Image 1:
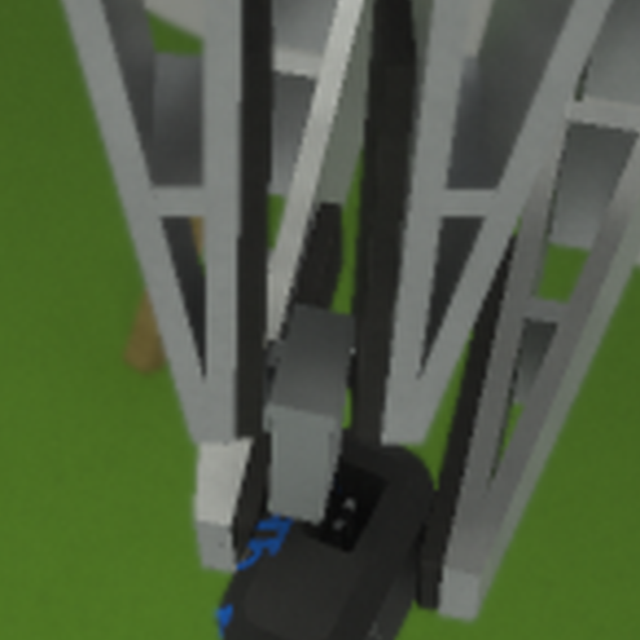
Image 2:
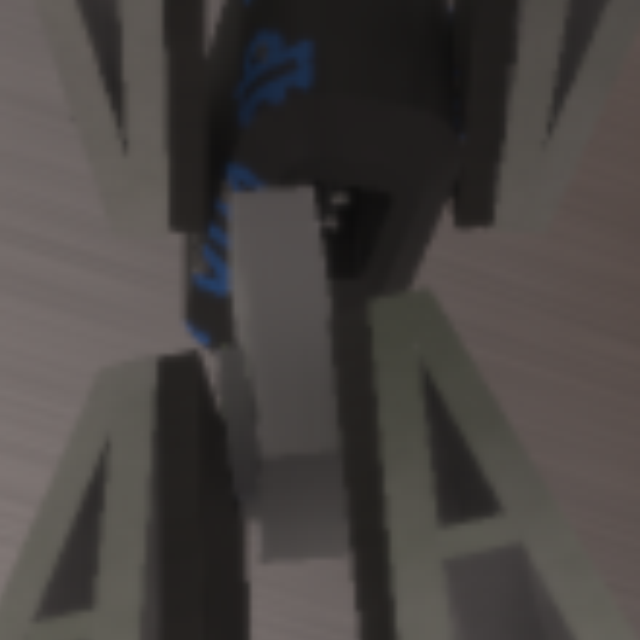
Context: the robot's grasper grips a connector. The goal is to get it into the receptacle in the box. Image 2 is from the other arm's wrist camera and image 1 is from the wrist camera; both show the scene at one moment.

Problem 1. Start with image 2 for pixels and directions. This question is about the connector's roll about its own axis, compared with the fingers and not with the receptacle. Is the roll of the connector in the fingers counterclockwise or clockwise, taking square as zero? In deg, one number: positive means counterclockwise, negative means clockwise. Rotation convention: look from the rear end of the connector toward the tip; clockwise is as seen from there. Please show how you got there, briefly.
Across its tip, its midline runs from (228, 235) to (311, 229)
Square in the fingers, that would run from (229, 242) to (310, 222)
So it's rolled about 14° clockwise
Final answer: -14

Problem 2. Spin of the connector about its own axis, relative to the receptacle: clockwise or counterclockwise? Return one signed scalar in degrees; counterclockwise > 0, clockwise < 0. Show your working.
Across its tip, its midline runs from (228, 235) to (311, 229)
Matched to the receptacle, that would run from (229, 229) to (310, 236)
So it's rolled about 13° counterclockwise
Final answer: 13

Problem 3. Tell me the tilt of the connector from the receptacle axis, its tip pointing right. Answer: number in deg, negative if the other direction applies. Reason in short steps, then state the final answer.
Tip at (270, 232)
10 mm back along its center line: (290, 372)
If it were straight, that would be at (273, 379)
The difference has a component of 16.9 px right
At about 19.39 px/mm, that's 16.9 / 19.39 = 0.9 mm
Its rear end leans asin(0.9 / 10) = 5° that way, so its tip points left
Final answer: -5

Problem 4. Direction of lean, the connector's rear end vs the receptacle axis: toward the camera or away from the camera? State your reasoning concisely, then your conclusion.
Tip at (270, 232)
10 mm back along its center line: (290, 372)
If it were straight, that would be at (273, 379)
The difference has a component of 4.8 px toward the camera
At about 12.23 px/mm, that's 4.8 / 12.23 = 0.4 mm
Its rear end leans asin(0.4 / 10) = 2° that way, so its tip points away from the camera
Final answer: Toward

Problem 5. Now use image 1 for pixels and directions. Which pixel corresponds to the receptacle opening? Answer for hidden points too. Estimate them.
(344, 506)

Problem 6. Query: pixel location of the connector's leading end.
(303, 481)

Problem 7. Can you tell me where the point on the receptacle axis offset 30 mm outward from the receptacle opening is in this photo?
(331, 312)

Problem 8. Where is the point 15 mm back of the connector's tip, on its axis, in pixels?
(312, 387)

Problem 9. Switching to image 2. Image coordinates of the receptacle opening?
(335, 232)

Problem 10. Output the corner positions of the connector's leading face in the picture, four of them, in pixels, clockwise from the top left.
(228, 188), (313, 182), (310, 274), (228, 281)

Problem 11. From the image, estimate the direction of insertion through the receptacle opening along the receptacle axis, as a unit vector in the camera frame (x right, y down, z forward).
[0.00, -0.85, 0.53]

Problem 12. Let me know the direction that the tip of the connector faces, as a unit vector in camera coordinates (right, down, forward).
[-0.09, -0.82, 0.56]

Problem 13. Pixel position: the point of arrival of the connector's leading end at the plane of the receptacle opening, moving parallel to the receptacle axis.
(270, 219)

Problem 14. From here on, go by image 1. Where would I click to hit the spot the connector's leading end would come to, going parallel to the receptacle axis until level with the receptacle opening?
(304, 486)
